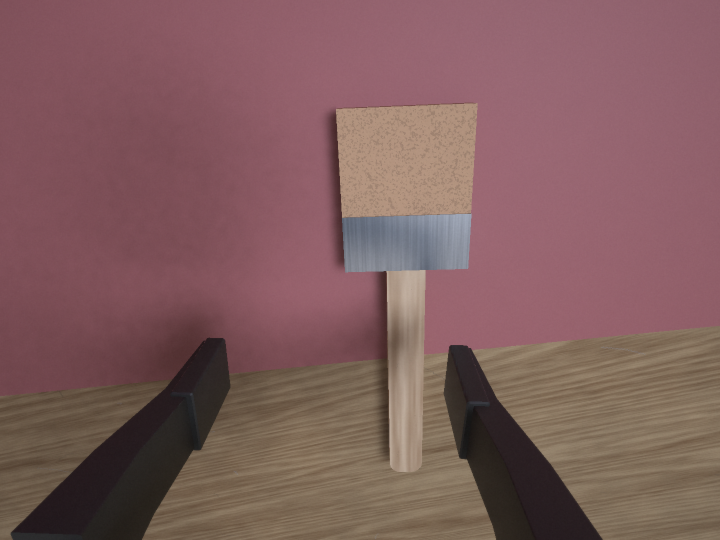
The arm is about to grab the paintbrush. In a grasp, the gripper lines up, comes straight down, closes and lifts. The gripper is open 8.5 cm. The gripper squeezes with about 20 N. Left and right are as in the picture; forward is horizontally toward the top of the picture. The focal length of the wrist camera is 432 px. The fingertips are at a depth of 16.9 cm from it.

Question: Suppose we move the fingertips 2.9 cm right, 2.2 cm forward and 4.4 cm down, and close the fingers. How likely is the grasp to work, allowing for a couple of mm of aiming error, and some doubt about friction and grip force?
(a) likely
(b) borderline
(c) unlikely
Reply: b
